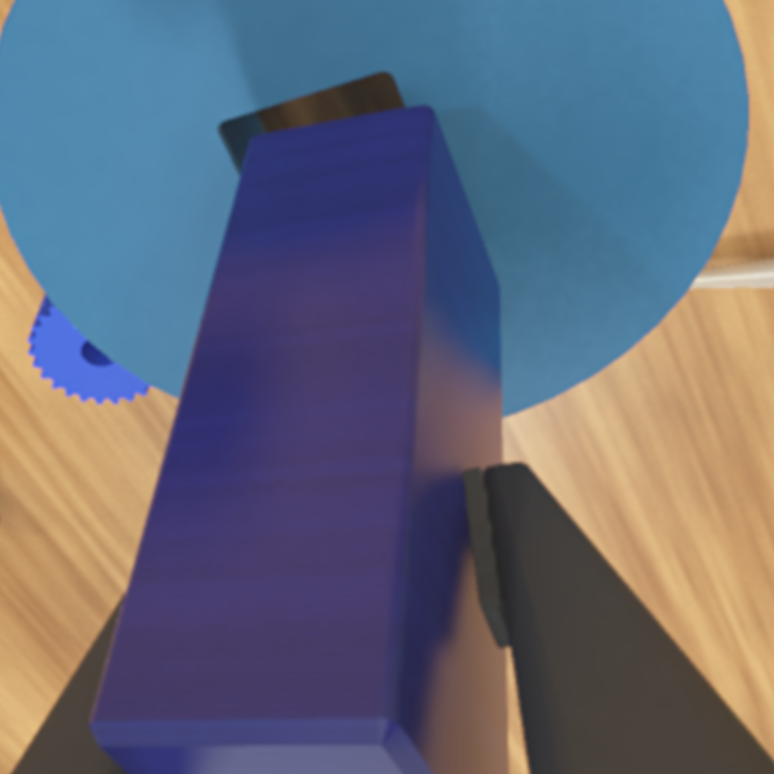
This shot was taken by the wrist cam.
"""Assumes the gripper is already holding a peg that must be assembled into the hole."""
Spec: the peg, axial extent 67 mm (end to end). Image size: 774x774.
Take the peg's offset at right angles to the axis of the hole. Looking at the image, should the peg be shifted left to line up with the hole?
Yes
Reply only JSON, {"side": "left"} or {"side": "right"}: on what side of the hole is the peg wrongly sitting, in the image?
{"side": "right"}
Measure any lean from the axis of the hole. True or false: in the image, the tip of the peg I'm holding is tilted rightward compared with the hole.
True
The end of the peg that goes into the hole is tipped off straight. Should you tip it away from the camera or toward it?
away
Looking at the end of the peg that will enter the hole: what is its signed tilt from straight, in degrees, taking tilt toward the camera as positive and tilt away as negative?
9.5°
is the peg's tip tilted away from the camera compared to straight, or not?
no
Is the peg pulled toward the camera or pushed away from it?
pulled
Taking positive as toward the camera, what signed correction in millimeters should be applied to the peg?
-1 mm
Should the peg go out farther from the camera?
Yes
